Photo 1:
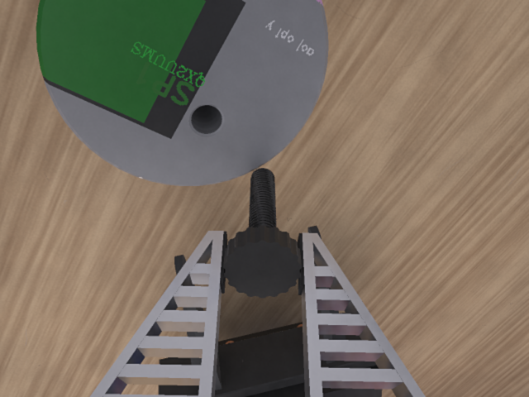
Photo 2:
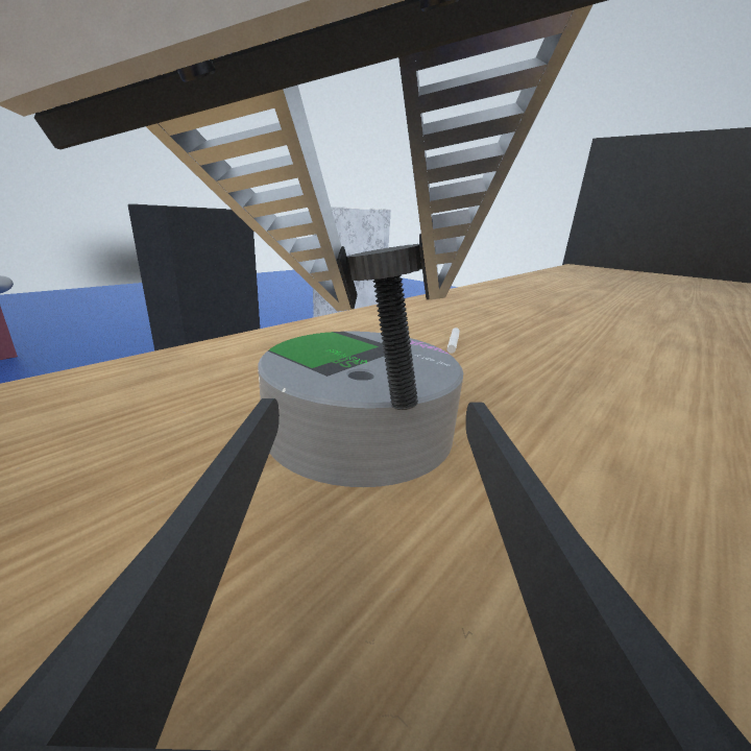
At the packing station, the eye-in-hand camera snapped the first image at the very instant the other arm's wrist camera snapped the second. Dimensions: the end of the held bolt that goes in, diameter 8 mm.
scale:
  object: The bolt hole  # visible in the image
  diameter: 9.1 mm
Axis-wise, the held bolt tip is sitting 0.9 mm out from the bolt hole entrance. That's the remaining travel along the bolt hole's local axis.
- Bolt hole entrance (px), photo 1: [206, 120]
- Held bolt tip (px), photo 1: [262, 177]
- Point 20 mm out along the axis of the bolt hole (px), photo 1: [214, 152]
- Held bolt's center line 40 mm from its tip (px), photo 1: [262, 262]
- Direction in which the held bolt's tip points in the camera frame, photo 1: [0.00, -0.56, 0.83]
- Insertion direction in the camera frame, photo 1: [-0.21, -0.55, 0.81]
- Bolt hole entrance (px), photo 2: [361, 374]
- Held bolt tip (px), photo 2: [404, 404]
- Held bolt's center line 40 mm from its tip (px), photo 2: [385, 262]
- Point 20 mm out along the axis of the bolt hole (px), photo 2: [363, 318]
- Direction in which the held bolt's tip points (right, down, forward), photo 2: [0.16, 0.92, 0.36]
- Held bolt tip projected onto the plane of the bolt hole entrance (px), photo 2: [404, 407]
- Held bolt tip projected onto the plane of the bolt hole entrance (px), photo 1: [262, 176]
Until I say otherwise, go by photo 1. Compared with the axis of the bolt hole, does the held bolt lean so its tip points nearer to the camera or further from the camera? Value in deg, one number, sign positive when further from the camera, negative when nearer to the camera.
3
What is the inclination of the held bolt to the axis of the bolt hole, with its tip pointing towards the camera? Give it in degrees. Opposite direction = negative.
-3
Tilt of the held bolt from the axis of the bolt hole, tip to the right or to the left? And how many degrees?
Right, 12°
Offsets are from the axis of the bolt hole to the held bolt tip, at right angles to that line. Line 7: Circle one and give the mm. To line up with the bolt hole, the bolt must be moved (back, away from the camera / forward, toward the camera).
Forward, toward the camera, 24.7 mm
